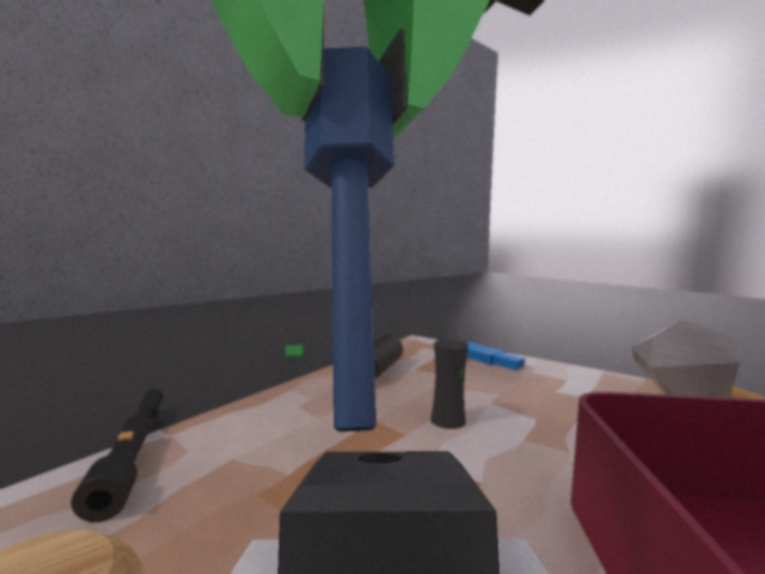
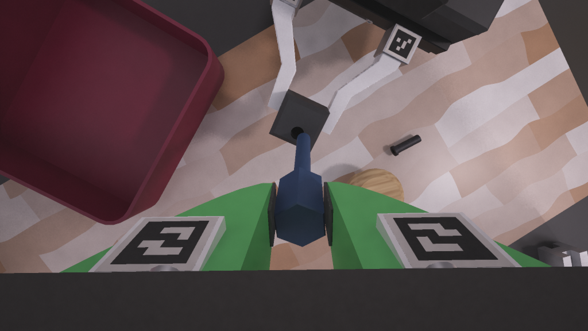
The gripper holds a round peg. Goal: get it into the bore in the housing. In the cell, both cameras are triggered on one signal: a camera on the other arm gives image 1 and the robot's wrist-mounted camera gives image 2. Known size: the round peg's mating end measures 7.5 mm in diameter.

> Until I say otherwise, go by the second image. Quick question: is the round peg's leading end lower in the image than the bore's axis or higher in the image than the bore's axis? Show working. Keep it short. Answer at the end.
Tip at (303, 138), bore at (297, 133)
Gap along the axis ≈ 4.4 mm
Pushed straight in, it lands at (303, 136)
Its miss has a component of 3.3 px down in the image
Scale that way ≈ 1.68 px/mm
Offset = 3.3 / 1.68 = 2.0 mm
=> Lower

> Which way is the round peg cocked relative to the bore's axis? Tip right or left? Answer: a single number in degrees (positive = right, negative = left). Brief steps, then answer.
Tip at (303, 138)
50 mm back along its center line: (301, 185)
If it were straight, that would be at (303, 172)
The difference has a component of 1.7 px left
At about 2.51 px/mm, that's 1.7 / 2.51 = 0.7 mm
Its rear end leans asin(0.7 / 50) = 1° that way, so its tip points right
=> 1

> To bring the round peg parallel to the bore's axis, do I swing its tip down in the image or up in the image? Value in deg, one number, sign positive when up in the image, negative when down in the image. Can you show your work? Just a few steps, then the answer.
Tip at (303, 138)
50 mm back along its center line: (301, 185)
If it were straight, that would be at (303, 172)
The difference has a component of 13.4 px down in the image
At about 2.3 px/mm, that's 13.4 / 2.3 = 5.8 mm
Its rear end leans asin(5.8 / 50) = 7° that way, so its tip points up in the image
=> -7
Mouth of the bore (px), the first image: (379, 458)
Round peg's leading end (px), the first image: (355, 430)
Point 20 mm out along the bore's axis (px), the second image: (296, 143)
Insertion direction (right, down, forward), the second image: [0.03, -0.36, 0.93]
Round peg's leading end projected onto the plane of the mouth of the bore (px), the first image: (355, 457)

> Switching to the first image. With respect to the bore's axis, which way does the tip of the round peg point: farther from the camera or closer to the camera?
Closer

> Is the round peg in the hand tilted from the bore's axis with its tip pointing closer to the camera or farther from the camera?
Closer
